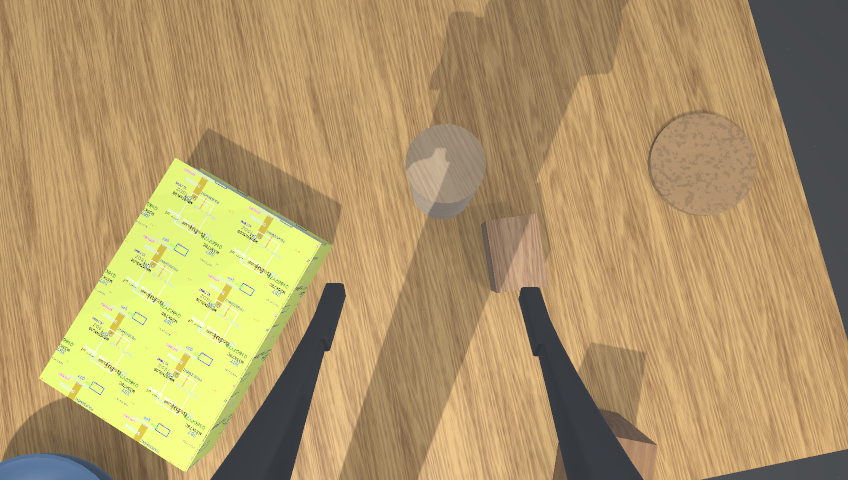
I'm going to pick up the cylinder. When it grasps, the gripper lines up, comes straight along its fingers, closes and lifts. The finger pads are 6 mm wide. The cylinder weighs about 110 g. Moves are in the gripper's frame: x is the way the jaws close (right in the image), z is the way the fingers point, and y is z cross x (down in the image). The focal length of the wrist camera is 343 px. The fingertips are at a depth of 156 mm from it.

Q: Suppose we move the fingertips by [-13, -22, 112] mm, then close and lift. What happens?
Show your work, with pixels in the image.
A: Open fingertips: [357, 148] and [474, 149]
Their height above the table: 73 mm
Way in: a finger hits the cylinder at [478, 167].
Answer: A finger hits the cylinder on the way in.
